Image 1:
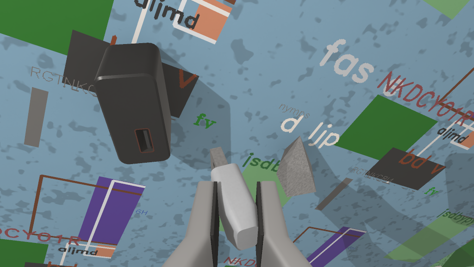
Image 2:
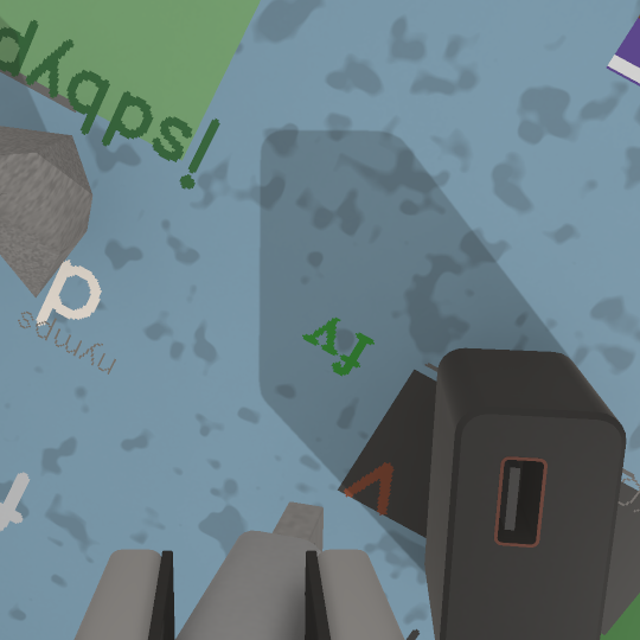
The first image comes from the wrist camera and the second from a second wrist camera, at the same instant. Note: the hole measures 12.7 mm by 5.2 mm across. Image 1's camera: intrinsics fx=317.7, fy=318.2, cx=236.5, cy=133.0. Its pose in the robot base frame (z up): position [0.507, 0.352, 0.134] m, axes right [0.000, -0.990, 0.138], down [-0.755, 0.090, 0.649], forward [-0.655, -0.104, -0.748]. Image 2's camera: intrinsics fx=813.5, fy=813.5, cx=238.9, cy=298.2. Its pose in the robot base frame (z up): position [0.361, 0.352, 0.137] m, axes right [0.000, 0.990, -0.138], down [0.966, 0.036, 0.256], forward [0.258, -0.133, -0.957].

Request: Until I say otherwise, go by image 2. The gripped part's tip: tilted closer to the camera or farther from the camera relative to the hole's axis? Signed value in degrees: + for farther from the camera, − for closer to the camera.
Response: 2.0

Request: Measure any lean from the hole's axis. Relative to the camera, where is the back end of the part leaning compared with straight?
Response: Toward the camera
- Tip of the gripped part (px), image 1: (215, 158)
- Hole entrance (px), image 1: (144, 140)
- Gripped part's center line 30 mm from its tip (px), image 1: (240, 220)
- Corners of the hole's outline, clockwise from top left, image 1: (135, 129), (148, 128), (153, 151), (141, 152)
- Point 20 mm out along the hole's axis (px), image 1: (140, 176)
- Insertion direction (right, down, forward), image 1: [-0.14, -0.65, 0.75]
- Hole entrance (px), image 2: (520, 502)
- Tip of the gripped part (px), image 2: (305, 546)
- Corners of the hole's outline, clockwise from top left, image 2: (504, 459), (544, 461), (535, 544), (496, 542)
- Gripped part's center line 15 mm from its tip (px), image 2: (272, 617)
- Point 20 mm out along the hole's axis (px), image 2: (553, 588)
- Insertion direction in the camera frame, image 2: [0.14, -0.26, 0.96]
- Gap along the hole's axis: 14.6 mm
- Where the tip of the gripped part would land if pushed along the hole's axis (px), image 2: (311, 490)
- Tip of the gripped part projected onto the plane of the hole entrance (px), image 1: (212, 134)

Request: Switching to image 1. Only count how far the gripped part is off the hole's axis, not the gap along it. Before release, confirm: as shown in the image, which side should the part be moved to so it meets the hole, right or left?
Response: Left

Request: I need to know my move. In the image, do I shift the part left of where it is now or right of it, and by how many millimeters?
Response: Left of it, 28.6 mm
